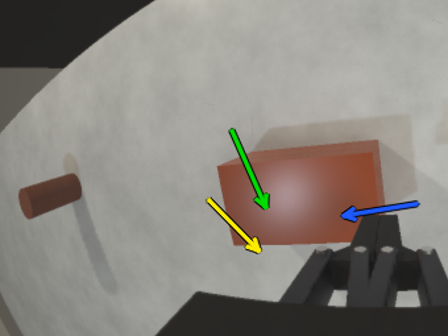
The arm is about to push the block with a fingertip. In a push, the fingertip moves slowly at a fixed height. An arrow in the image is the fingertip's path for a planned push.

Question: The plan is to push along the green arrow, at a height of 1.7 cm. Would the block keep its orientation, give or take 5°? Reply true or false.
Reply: false
